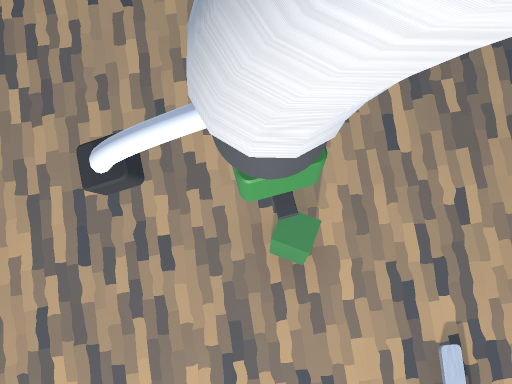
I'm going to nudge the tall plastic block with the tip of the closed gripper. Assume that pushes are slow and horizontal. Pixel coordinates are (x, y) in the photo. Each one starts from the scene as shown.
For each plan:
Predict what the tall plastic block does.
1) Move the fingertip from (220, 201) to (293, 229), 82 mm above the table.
It starts to tip over.
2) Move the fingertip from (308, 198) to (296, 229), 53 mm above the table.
It starts to tip over.
